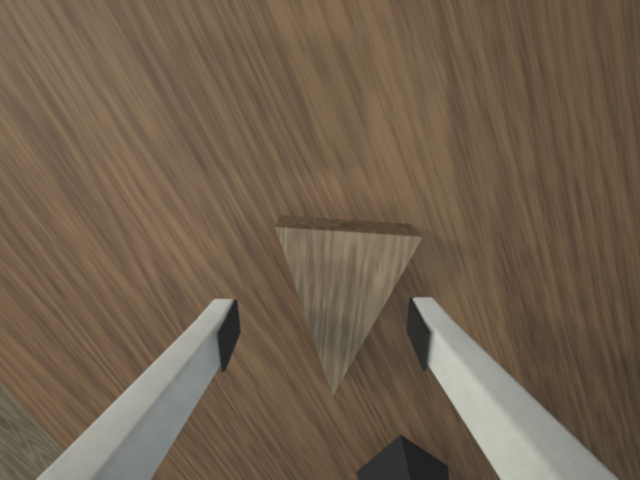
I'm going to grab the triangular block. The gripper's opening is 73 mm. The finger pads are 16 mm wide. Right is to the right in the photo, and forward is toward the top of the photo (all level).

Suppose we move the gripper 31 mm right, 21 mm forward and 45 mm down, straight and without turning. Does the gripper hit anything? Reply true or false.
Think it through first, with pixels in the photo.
Path of the gripper's tip: [323, 315] to [379, 236]
Height above the table: 47 mm to 2 mm
After 34 mm, a finger hits the triangular block at [283, 252].
Answer: true

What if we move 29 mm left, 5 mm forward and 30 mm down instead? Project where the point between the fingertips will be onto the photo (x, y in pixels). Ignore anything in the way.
[266, 274]

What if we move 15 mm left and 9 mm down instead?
[291, 304]

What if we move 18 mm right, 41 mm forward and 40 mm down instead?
[359, 201]
